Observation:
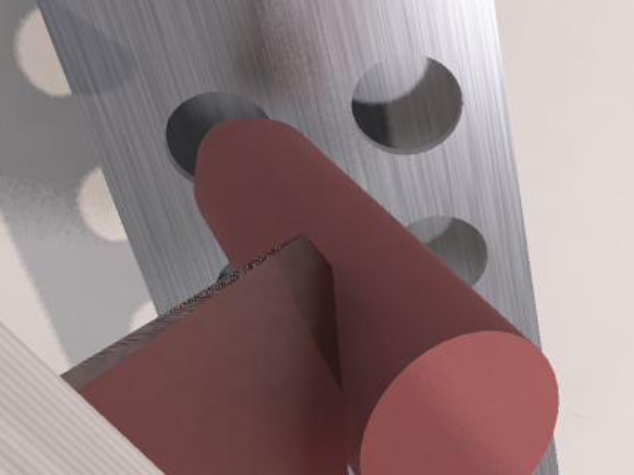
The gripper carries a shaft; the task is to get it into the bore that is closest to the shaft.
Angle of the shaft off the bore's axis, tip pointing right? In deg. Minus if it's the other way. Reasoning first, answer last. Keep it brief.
Tip at [238, 156]
50 mm back along its center line: [333, 272]
If it were straight, that would be at [204, 341]
The difference has a component of 111.3 px right
At about 7.59 px/mm, that's 111.3 / 7.59 = 14.7 mm
Its tail end leans asin(14.7 / 50) = 17° that way, so its tip points left
So: -17
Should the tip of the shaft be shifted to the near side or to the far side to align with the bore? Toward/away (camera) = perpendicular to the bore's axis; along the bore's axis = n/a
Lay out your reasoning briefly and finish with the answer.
Tip at [238, 156], bore at [220, 142]
Gap along the axis ≈ 17.8 mm
Pushed straight in, it lands at [246, 113]
Its miss has a component of 33.4 px to the near side
Scale that way ≈ 4.4 px/mm
Offset = 33.4 / 4.4 = 7.6 mm
So: far side
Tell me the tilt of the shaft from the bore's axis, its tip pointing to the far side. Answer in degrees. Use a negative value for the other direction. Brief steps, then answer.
Tip at [238, 156]
50 mm back along its center line: [333, 272]
If it were straight, that would be at [204, 341]
The difference has a component of 70.9 px to the near side
At about 6.12 px/mm, that's 70.9 / 6.12 = 11.6 mm
Its tail end leans asin(11.6 / 50) = 13° that way, so its tip points to the far side
So: 13
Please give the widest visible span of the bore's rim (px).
114
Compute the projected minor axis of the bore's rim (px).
98
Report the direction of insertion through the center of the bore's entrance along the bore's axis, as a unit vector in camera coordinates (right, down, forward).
[-0.07, -0.44, 0.89]
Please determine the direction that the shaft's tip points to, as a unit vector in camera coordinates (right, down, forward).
[-0.41, -0.27, 0.87]
